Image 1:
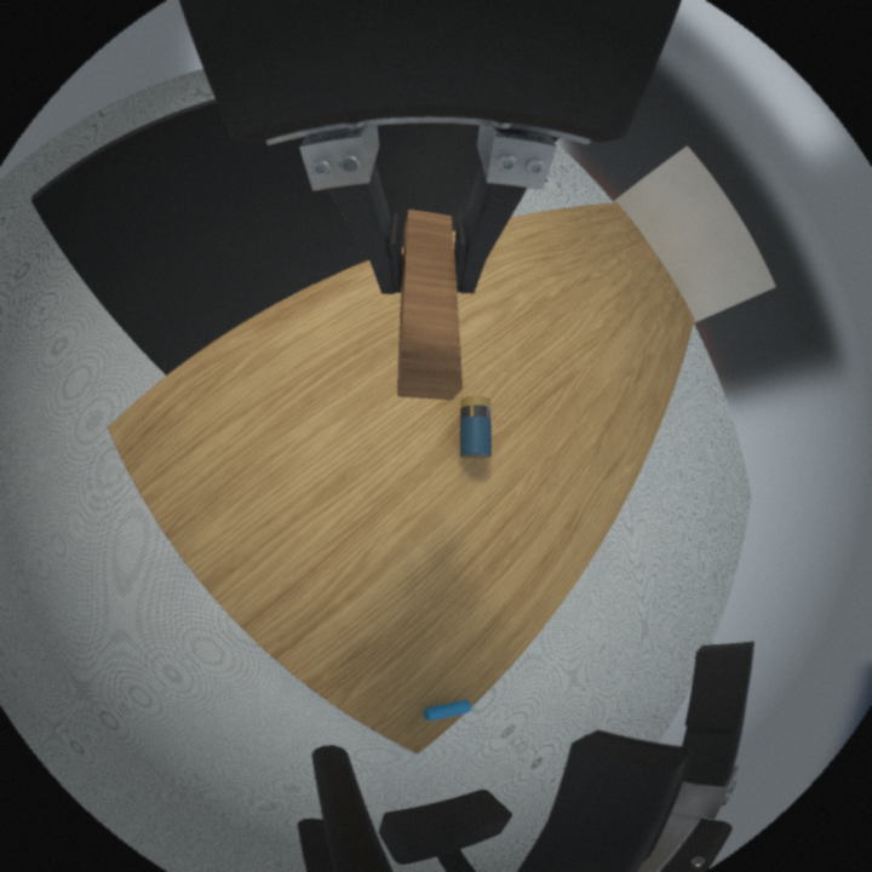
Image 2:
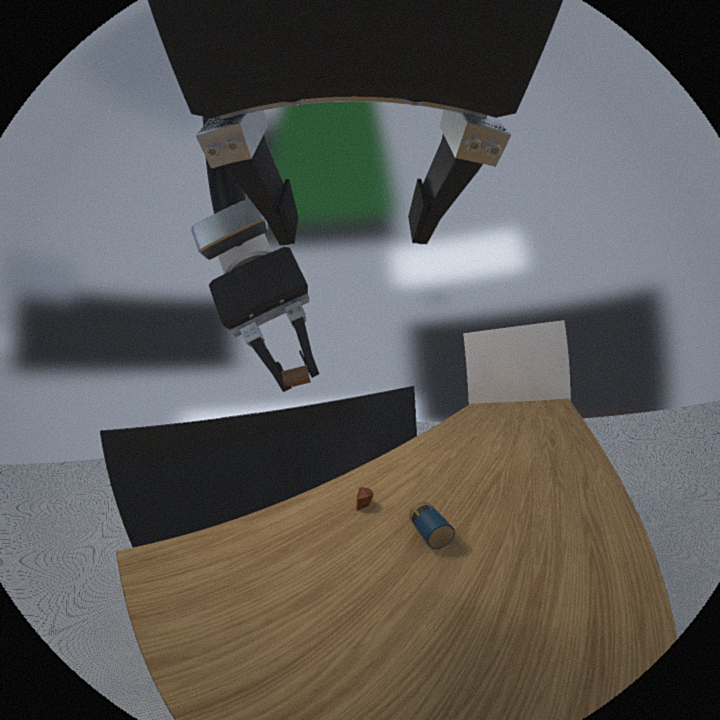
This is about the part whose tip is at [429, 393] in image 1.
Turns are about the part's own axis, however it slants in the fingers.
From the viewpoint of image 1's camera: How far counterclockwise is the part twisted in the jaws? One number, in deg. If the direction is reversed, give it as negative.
-12.3
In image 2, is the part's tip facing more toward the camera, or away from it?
toward
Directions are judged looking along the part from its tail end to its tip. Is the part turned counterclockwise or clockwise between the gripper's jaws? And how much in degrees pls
counterclockwise, 12.3°
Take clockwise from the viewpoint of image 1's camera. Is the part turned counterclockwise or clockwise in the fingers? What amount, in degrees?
clockwise, 12.3°
